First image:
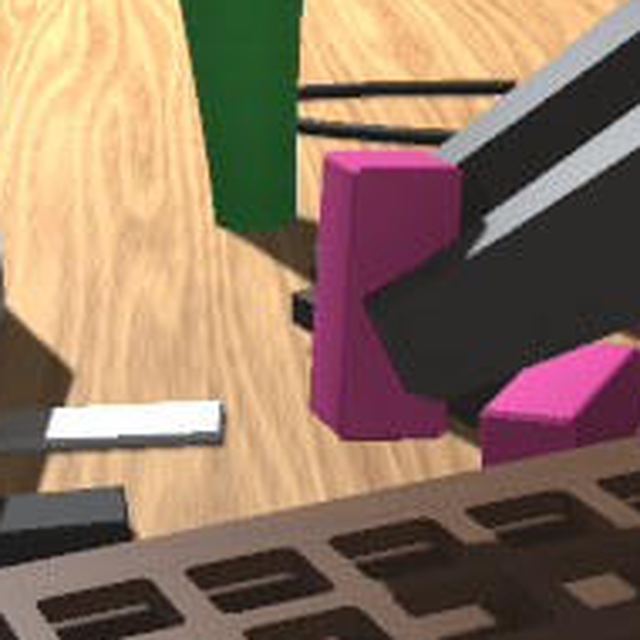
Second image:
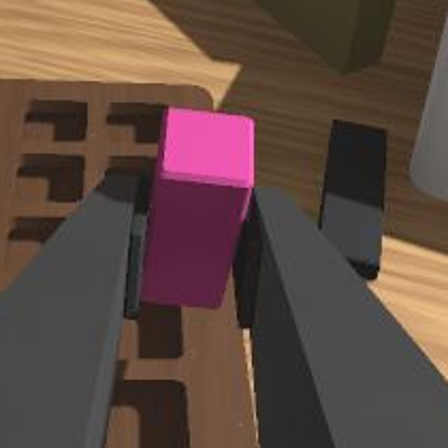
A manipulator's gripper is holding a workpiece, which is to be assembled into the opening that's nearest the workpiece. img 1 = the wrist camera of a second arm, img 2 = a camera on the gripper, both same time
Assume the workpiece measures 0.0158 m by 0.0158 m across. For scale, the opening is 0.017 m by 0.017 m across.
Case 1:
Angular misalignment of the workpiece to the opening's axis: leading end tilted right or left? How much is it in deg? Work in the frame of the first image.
left, 6.3 degrees

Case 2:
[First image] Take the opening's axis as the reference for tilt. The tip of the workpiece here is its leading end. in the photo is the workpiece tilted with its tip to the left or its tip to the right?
left

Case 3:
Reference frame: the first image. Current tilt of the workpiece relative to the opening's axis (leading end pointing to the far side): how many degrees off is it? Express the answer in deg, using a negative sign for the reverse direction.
-4.4

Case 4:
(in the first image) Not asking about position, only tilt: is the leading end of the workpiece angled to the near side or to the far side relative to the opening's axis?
near side

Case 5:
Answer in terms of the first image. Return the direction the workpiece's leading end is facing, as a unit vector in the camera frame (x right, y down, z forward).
[-0.04, 0.98, 0.17]

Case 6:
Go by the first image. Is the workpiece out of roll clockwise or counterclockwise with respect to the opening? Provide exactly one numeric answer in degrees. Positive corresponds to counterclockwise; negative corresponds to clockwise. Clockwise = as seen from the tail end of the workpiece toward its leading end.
-5.6

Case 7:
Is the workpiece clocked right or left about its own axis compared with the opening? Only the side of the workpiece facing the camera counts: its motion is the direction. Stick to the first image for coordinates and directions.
left

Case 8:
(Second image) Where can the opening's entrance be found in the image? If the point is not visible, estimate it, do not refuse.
[141, 324]

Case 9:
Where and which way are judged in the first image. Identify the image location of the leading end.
[375, 426]

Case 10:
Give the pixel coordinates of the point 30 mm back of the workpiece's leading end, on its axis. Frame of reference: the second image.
[201, 176]

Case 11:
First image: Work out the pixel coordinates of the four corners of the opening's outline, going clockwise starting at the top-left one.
[322, 538], [429, 515], [484, 558], [373, 582]

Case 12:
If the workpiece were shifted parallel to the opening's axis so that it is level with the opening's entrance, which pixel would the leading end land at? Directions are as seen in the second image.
[175, 324]

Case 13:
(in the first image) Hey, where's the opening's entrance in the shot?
[402, 548]

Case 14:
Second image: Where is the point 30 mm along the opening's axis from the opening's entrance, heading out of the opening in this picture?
[150, 222]

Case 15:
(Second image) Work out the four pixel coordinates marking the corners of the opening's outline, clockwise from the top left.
[101, 291], [180, 292], [184, 359], [99, 359]

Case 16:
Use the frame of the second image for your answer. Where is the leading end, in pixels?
[182, 273]

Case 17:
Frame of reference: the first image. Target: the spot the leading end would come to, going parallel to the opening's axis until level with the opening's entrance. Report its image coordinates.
[380, 530]

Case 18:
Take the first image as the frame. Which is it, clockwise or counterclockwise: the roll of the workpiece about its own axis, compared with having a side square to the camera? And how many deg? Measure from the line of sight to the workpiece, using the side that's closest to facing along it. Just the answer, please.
counterclockwise, 20.6 degrees

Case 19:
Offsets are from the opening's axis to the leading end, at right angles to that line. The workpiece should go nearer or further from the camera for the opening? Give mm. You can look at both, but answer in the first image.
Nearer, 6.5 mm.

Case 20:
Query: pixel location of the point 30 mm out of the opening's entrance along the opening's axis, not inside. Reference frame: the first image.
[392, 346]

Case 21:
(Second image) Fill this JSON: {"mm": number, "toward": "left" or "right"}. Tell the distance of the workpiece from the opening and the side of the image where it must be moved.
{"mm": 7.1, "toward": "left"}

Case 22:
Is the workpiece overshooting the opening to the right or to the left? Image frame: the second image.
right

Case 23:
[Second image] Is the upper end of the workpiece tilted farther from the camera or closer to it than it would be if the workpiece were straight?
closer
